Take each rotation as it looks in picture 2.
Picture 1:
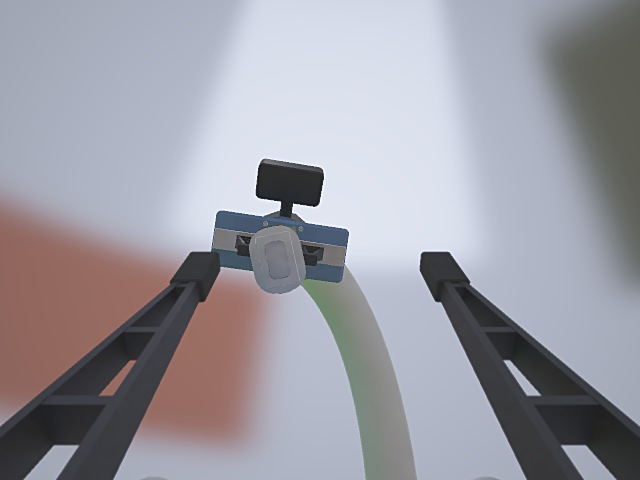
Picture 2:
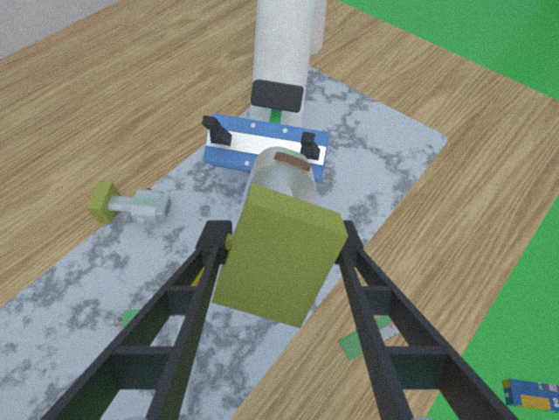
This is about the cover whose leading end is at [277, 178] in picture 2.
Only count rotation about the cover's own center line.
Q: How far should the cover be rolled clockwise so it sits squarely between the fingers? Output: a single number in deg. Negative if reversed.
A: -21
